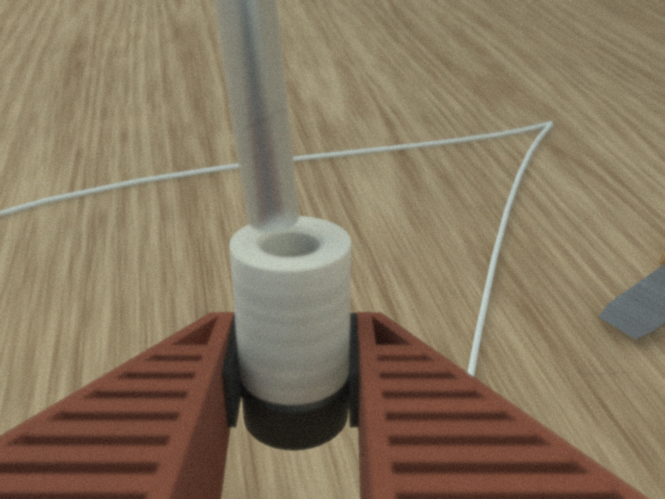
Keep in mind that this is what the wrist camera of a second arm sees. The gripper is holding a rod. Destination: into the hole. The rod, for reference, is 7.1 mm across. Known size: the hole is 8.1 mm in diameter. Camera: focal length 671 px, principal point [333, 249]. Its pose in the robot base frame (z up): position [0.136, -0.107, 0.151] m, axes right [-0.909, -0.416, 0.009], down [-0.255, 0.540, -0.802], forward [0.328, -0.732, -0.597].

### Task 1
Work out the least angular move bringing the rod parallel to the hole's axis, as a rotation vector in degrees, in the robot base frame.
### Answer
[8, 0, -1]
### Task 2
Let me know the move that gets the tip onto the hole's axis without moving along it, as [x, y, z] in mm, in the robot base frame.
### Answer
[-2.6, 0.1, 0.2]
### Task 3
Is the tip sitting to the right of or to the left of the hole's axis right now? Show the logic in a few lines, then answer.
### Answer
Tip at [273, 217], hole at [290, 241]
Gap along the axis ≈ 3.0 mm
Pushed straight in, it lands at [274, 237]
Its miss has a component of 15.8 px to the left
Scale that way ≈ 7.27 px/mm
Offset = 15.8 / 7.27 = 2.2 mm
Answer: Left
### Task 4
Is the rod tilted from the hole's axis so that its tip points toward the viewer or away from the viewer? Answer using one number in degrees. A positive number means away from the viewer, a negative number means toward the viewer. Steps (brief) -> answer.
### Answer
If it were straight, the rod would be seen about 65° from end-on
It's seen about 58° from end-on
Its rear end leans 65 - 58 = 7° toward the viewer, so its tip points away from the viewer
Answer: 7
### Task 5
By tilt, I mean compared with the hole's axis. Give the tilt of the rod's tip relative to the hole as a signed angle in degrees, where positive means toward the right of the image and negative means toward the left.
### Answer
+4°
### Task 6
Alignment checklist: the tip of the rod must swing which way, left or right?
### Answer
left
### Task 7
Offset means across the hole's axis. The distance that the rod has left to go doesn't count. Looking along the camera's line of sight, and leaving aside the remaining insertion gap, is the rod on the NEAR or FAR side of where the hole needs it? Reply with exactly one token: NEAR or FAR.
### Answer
FAR
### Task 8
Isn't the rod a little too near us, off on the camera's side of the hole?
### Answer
No
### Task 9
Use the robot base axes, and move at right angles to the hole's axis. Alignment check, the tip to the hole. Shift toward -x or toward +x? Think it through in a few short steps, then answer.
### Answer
Move to the right ≈ 2.2 mm, along [-0.87, -0.49, 0.00]
Move away from the viewer ≈ -1.4 mm, along [0.48, -0.86, -0.16]
x: 2.2 × -0.87 + -1.4 × 0.48 = -2.6 mm
Answer: -x
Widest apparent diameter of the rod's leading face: 52 px
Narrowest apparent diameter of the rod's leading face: 27 px
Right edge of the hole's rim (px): [319, 240]
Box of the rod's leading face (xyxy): [247, 204, 299, 232]
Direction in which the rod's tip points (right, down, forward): [0.06, 0.82, 0.57]
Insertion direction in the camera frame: [0.00, 0.89, 0.46]
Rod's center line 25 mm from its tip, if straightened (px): [264, 27]
